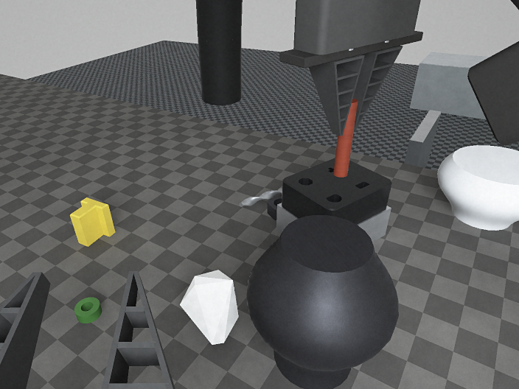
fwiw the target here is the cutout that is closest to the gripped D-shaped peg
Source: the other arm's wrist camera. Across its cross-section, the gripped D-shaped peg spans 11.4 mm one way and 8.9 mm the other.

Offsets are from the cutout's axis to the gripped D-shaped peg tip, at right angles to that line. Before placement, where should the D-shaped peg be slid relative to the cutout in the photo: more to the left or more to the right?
It should be slid more to the left.
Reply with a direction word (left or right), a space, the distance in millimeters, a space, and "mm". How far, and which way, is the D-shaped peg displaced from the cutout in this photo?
right 3 mm
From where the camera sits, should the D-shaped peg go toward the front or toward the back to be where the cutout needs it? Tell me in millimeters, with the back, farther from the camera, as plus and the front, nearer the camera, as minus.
-3 mm
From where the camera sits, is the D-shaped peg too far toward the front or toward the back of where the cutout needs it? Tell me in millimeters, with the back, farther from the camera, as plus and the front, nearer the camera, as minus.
+3 mm
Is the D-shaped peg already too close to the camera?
No
